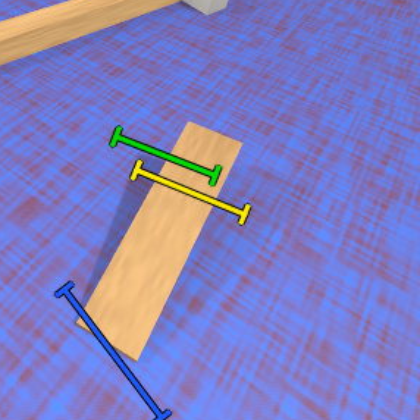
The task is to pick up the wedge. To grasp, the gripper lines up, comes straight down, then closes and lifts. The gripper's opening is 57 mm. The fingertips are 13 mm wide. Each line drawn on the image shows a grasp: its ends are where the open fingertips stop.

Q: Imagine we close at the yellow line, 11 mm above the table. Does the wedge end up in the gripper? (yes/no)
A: yes
